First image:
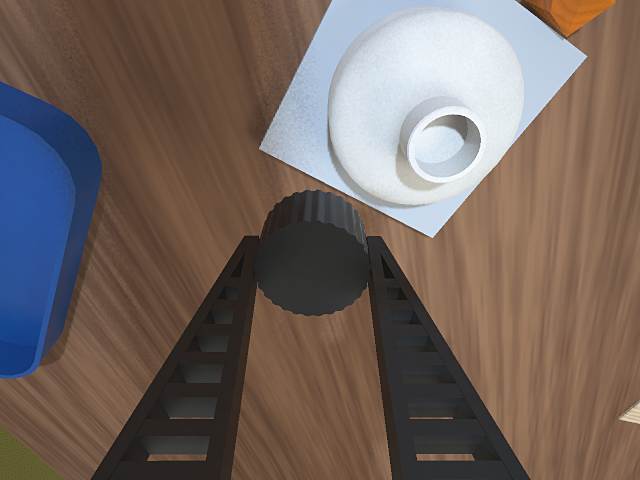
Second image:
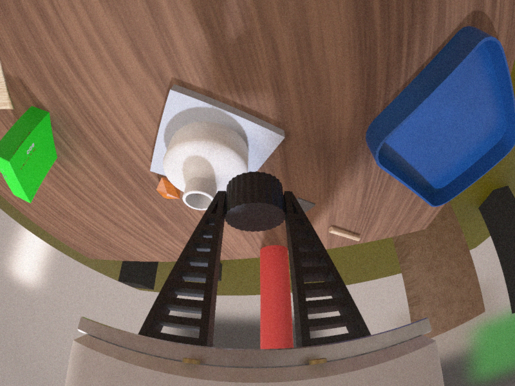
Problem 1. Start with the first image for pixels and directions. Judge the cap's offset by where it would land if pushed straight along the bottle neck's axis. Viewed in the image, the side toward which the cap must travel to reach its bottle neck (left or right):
Right
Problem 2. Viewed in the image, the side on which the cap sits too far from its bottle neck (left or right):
Left
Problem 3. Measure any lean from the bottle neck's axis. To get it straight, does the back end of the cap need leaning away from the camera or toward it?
Away from the camera
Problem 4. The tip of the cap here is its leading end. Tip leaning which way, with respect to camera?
Away from the camera.
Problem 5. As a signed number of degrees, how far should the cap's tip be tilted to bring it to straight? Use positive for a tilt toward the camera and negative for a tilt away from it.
+2°
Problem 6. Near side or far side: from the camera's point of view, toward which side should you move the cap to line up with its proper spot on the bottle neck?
Near side
